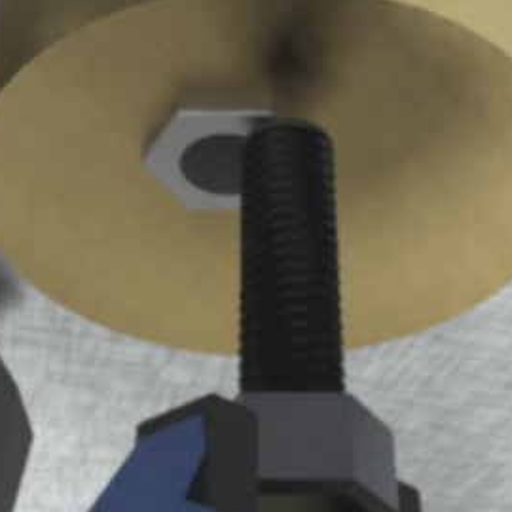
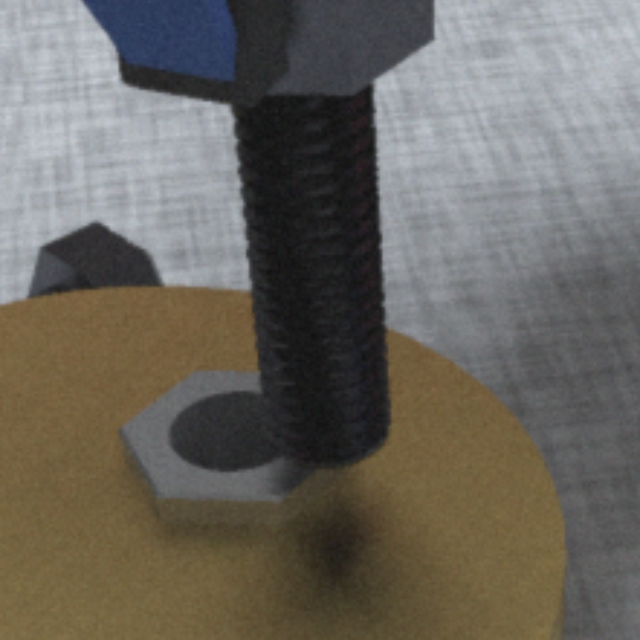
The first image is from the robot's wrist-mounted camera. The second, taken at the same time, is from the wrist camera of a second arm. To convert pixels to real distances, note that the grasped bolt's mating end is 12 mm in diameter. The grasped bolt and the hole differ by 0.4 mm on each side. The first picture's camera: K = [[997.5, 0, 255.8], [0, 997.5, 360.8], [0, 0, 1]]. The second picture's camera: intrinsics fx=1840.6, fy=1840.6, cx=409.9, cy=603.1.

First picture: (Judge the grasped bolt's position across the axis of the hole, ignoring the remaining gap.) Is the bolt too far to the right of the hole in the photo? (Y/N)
Y
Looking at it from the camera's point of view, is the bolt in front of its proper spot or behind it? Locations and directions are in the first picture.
front
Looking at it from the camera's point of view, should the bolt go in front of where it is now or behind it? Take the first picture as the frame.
behind
